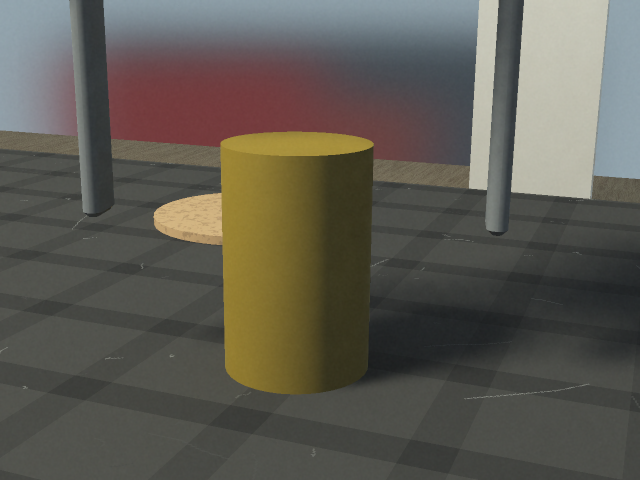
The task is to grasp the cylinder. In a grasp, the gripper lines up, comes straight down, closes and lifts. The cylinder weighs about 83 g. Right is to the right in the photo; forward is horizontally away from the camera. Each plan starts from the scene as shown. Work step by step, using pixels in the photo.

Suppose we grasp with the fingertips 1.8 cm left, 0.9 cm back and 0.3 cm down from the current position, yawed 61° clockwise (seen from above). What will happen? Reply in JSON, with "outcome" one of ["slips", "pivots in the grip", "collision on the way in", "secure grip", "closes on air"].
Open fingertips: (183, 199) and (285, 304)
Their height above the table: 4.0 cm
Way in: clear.
The fingers overlap it by 2.6 cm from their tips.
They meet a corner or a slope.
That's too steep for friction to hold.
Answer: {"outcome": "slips"}

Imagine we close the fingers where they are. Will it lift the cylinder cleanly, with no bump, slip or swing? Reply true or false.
Open fingertips: (108, 213) and (485, 230)
Their height above the table: 4.4 cm
Way in: clear.
The fingers overlap it by 2.2 cm from their tips.
Width at the pads: 4.1 cm
Once gripped, the pads press on it head-on.
Weight: about 83 g
Center of mass: (297, 256), 0.1 cm horizontally from the middle of where it's gripped
The pads can hold that.
Answer: true
